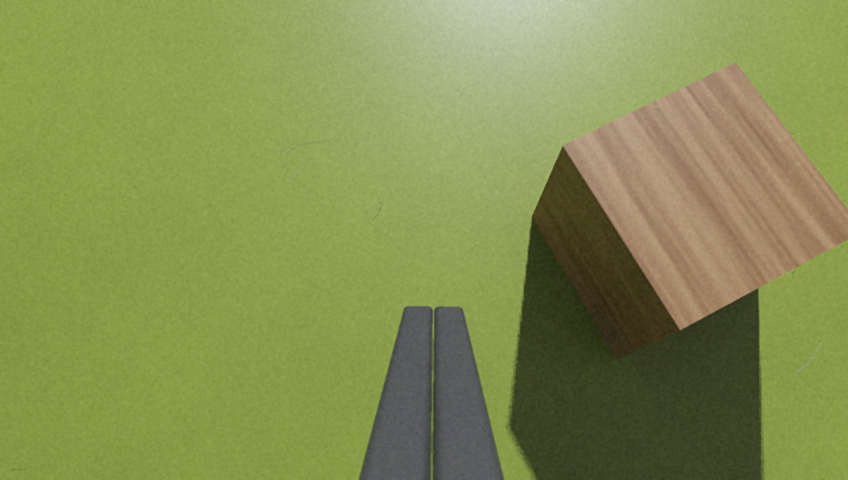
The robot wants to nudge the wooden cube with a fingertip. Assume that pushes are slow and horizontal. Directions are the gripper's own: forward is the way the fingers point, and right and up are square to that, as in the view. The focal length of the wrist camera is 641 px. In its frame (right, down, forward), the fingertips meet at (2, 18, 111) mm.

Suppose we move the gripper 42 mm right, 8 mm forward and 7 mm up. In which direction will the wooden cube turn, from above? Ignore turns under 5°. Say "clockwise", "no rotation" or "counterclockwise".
counterclockwise
